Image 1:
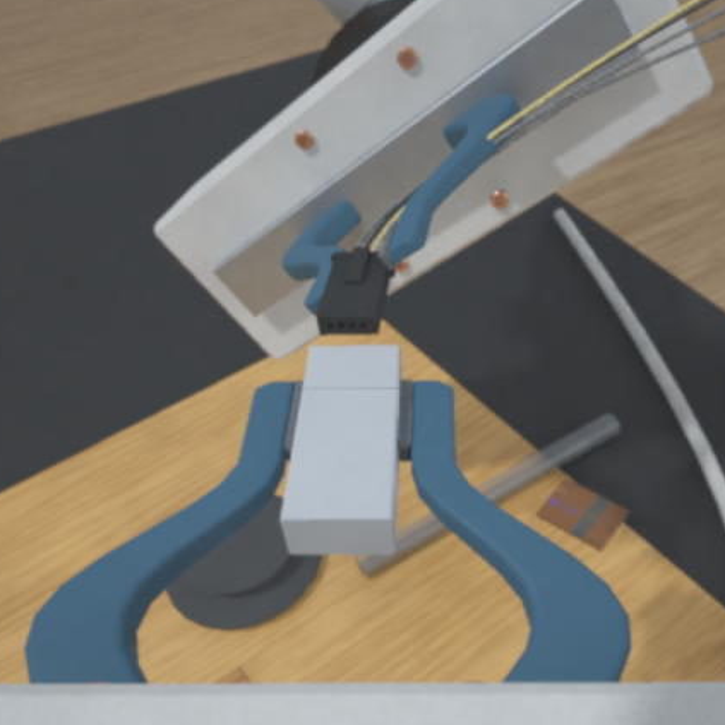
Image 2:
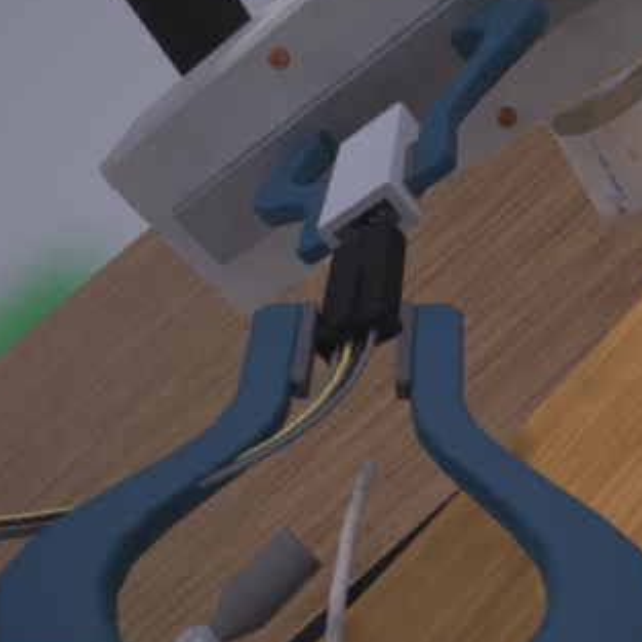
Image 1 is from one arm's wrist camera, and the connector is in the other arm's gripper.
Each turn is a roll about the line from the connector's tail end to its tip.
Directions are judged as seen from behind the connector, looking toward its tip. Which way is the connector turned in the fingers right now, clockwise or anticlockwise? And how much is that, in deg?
31.8° anticlockwise

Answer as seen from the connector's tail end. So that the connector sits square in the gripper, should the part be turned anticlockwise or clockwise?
Clockwise

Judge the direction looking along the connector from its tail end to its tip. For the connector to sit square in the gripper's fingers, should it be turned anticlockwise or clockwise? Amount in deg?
31.8° clockwise
